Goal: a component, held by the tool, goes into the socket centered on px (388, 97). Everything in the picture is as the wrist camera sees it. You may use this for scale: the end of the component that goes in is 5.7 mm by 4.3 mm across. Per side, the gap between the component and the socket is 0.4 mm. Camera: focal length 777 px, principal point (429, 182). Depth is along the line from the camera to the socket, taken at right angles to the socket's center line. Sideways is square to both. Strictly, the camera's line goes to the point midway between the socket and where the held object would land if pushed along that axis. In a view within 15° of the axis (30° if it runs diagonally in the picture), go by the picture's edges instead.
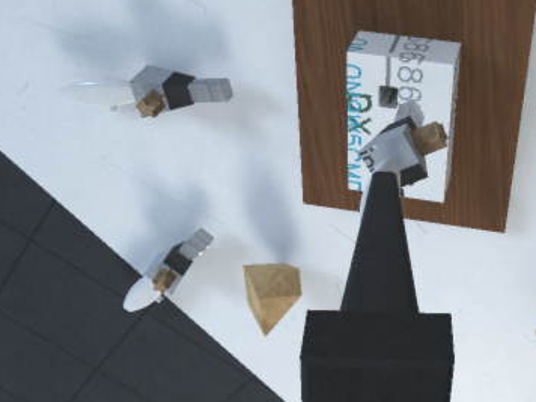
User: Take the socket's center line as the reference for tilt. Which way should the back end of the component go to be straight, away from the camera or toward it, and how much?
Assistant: Away from the camera, 3.9 degrees.
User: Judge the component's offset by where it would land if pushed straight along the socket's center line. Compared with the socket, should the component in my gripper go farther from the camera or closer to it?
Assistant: It should go farther from the camera.
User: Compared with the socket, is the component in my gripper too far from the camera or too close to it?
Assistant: It's too close to the camera.
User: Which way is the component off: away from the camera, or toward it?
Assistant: toward
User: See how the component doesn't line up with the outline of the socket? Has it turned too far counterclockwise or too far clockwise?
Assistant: counterclockwise
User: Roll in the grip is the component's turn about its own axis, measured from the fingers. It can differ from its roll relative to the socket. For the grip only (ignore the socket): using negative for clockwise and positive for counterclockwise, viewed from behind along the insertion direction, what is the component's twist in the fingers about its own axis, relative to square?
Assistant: 31.2°
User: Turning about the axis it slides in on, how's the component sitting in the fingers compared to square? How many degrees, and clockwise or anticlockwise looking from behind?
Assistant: 31.2 degrees anticlockwise
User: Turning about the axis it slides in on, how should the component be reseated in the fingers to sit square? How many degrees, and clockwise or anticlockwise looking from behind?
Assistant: 31.2 degrees clockwise
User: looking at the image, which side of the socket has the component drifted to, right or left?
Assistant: right
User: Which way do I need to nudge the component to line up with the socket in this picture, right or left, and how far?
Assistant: Left, 7.0 mm
